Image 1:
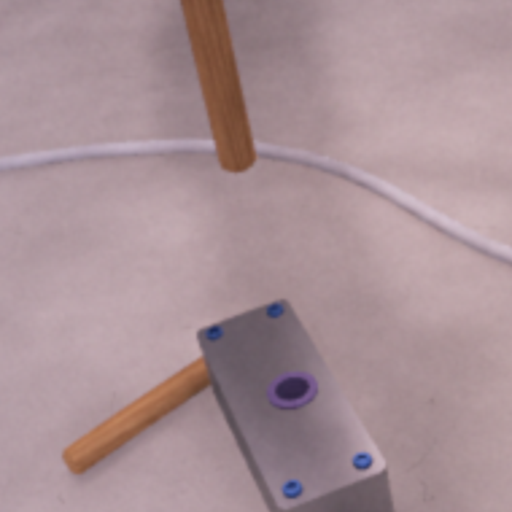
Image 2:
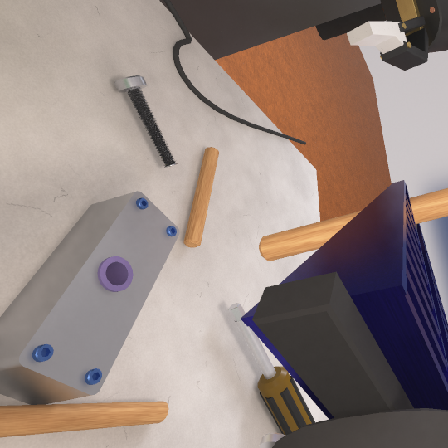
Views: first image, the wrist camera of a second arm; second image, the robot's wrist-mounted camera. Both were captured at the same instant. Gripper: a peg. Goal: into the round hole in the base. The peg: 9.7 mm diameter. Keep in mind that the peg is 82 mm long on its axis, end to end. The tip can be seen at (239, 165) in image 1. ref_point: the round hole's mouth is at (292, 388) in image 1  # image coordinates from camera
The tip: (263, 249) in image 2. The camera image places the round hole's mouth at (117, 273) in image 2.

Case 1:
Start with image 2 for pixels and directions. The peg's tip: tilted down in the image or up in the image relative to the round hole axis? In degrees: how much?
0°
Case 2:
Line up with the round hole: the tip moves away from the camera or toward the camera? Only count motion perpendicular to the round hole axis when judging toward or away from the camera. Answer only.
away
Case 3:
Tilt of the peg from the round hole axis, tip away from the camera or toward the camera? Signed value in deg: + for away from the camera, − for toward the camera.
-3
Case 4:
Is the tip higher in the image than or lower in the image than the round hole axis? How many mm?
lower, 5.0 mm
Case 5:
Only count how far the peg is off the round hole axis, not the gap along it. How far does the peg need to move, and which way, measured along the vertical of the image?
5.0 mm toward the top
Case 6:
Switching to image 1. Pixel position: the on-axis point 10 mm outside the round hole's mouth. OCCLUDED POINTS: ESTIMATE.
(286, 363)
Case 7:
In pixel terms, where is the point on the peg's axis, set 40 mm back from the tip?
(208, 30)
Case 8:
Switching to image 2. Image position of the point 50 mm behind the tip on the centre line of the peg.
(390, 216)
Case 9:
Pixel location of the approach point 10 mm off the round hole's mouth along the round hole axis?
(137, 268)
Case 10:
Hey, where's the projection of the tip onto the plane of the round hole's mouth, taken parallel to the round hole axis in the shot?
(104, 289)
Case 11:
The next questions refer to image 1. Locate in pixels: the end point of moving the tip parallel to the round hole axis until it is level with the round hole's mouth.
(286, 370)
